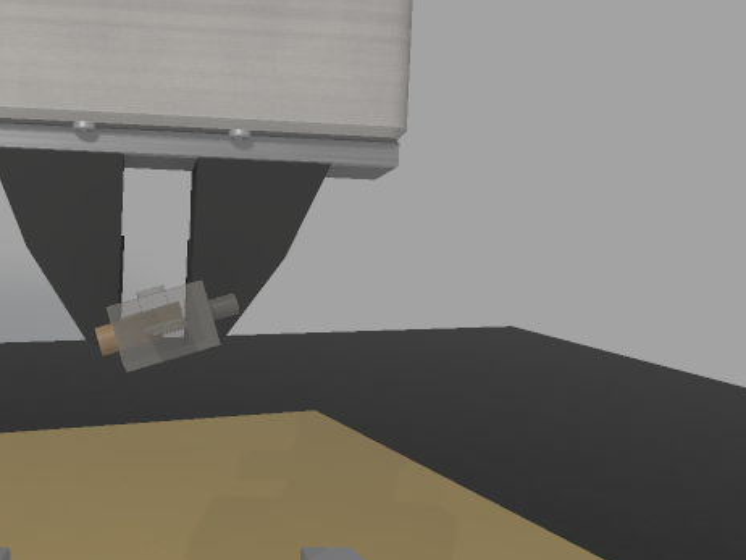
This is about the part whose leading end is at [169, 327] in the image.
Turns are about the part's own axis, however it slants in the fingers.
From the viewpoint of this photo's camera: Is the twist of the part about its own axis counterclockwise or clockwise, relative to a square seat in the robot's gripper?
counterclockwise

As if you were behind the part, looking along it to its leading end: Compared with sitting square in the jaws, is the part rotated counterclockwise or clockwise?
clockwise

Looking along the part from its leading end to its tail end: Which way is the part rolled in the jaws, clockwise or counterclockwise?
counterclockwise
